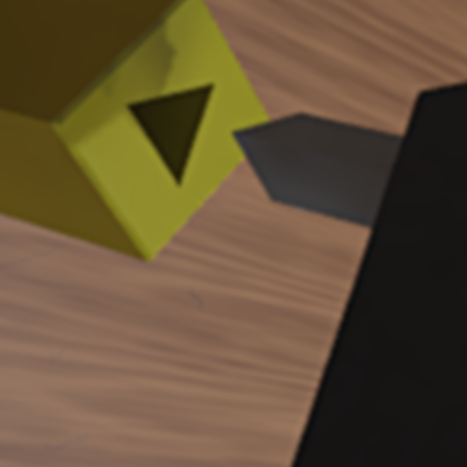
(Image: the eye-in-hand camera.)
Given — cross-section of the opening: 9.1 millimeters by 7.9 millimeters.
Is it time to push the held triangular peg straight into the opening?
Yes. It's lined up and straight, so guide it straight in.
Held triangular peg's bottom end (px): (268, 148)
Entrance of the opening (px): (174, 125)
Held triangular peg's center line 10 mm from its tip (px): (365, 173)
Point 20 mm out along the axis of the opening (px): (358, 172)
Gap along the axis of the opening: 10.6 mm
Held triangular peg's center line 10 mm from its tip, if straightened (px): (364, 173)
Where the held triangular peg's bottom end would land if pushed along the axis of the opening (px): (174, 124)
